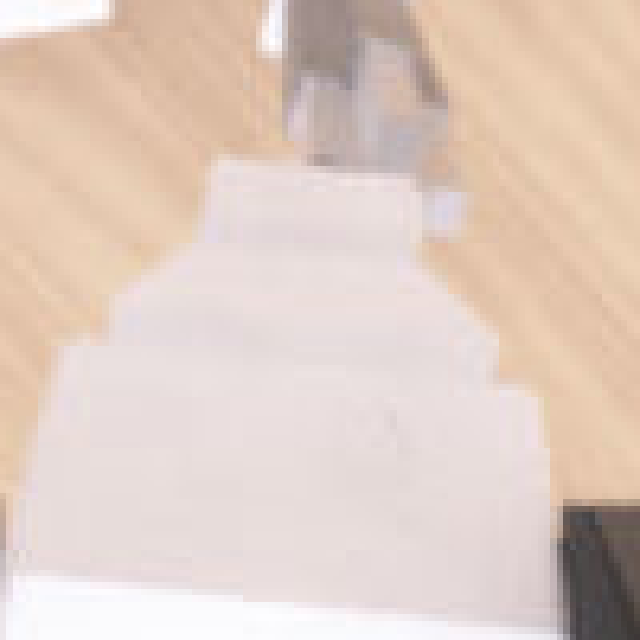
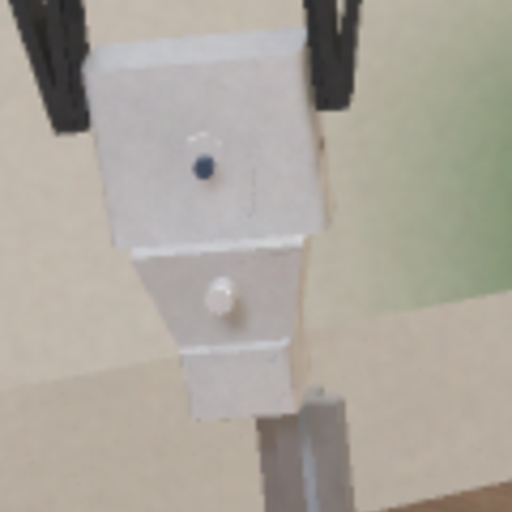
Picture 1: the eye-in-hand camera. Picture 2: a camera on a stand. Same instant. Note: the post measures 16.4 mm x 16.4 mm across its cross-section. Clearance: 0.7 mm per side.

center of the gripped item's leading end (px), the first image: (304, 259)
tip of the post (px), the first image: (384, 197)
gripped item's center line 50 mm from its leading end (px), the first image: (284, 531)
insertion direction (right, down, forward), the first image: [0.04, -0.36, 0.93]
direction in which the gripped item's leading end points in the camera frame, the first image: [0.08, -0.51, 0.86]
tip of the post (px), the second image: (299, 398)
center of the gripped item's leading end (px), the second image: (252, 392)
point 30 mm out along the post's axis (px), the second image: (283, 243)
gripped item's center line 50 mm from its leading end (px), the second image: (211, 146)
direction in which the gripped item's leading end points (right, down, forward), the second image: [0.15, 0.96, 0.23]
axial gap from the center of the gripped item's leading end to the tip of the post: 3.6 mm
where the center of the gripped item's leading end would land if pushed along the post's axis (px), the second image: (254, 411)
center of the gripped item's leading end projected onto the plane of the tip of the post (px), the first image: (303, 250)
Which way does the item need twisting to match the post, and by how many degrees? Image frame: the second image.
Clockwise, 9°
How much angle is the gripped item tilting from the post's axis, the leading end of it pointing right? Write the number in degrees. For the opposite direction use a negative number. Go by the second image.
3
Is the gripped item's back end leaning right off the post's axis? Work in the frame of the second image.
no
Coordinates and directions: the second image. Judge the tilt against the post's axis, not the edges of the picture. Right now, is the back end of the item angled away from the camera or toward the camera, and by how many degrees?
Toward the camera, 10 degrees
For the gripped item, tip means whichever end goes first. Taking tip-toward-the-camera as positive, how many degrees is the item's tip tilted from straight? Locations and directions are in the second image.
-10 degrees
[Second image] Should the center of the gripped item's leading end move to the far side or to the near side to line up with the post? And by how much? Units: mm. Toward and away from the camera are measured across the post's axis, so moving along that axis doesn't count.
far side, 4.7 mm
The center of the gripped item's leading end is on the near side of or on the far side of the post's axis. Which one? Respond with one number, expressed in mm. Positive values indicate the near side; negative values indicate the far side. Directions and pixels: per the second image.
4.7
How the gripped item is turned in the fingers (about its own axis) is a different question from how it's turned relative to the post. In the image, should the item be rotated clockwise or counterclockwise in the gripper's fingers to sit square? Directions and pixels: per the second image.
counterclockwise
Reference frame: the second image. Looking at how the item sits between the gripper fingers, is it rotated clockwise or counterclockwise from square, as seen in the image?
Clockwise
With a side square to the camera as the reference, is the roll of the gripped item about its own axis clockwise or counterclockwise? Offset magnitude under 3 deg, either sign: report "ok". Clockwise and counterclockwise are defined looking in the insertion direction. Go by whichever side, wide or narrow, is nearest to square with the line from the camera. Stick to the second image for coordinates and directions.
clockwise
